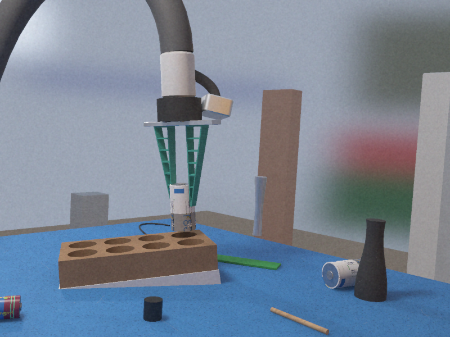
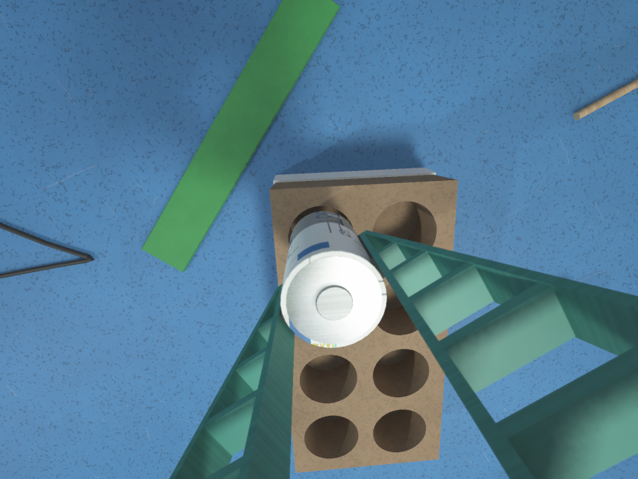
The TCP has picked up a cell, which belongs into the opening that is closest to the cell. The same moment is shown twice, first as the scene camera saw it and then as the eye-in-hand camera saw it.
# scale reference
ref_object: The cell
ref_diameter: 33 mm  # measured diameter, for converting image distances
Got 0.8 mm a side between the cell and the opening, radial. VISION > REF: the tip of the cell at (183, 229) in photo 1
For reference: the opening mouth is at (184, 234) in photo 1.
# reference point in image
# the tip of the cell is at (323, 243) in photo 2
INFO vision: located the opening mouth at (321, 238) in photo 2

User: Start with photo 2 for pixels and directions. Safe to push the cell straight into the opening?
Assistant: Yes. It's lined up and straight, so push it straight in.
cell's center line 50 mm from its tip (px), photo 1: (182, 192)
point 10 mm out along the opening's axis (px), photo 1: (183, 227)
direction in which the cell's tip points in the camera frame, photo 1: [0.03, 1.00, 0.09]
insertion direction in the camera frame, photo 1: [0.03, 1.00, 0.09]
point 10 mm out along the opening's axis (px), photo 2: (322, 244)
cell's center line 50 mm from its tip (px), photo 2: (331, 286)
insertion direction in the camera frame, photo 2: [-0.06, -0.27, 0.96]
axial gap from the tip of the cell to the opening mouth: 8.0 mm
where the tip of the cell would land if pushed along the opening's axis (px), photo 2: (322, 239)
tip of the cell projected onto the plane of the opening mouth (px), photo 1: (183, 234)
